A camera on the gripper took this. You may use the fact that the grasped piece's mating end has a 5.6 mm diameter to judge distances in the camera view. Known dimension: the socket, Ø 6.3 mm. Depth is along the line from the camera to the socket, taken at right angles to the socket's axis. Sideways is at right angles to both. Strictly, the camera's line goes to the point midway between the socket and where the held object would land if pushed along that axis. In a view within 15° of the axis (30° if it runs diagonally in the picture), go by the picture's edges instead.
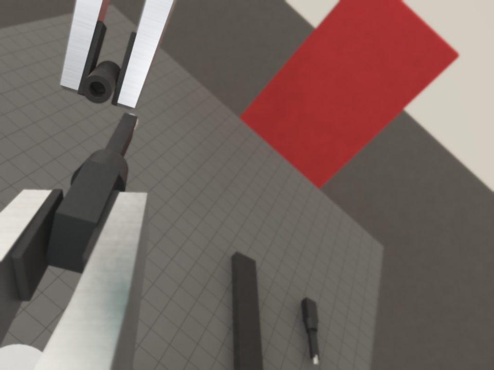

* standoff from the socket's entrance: 15 mm
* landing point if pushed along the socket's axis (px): (137, 105)
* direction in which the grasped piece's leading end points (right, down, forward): [-0.02, -0.46, 0.89]
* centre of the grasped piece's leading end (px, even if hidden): (131, 119)
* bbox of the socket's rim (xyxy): [88, 81, 105, 97]
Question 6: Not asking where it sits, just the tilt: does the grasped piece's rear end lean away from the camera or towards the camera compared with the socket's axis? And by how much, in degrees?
0 degrees
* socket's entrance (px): (96, 89)
